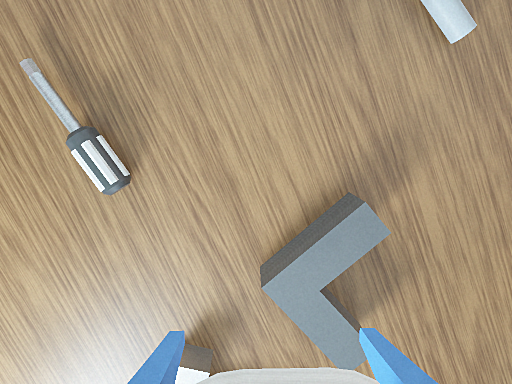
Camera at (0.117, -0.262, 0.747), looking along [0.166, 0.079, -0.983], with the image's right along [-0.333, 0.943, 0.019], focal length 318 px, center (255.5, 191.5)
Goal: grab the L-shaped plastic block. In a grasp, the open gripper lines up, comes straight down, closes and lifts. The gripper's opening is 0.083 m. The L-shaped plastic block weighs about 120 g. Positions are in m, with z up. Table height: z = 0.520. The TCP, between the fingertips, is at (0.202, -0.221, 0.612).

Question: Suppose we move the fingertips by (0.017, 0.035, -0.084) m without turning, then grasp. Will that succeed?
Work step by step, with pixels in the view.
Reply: Open fingertips: (245, 297) and (355, 296)
Their height above the table: 0.007 m
Way in: clear.
The fingers overlap it by 0.027 m from their tips.
Width at the pads: 0.045 m
Once gripped, the pads press on it about 5° from head-on.
Weight: about 120 g
Center of mass: (322, 280), 0.021 m horizontally from the middle of where it's gripped
The pads can hold that.
Answer: Yes.
